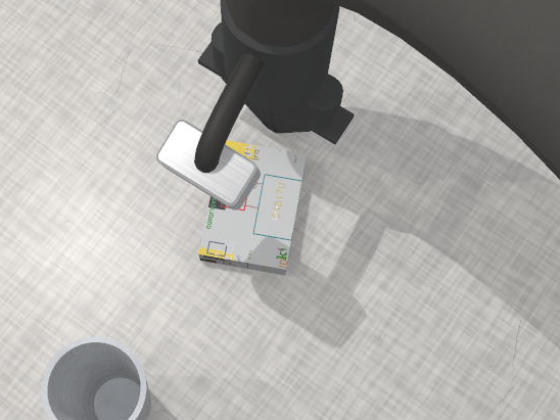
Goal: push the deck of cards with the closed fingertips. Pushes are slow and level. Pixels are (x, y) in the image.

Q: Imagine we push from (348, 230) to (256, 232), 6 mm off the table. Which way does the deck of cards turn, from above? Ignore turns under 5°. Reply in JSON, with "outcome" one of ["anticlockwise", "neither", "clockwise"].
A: {"outcome": "clockwise"}
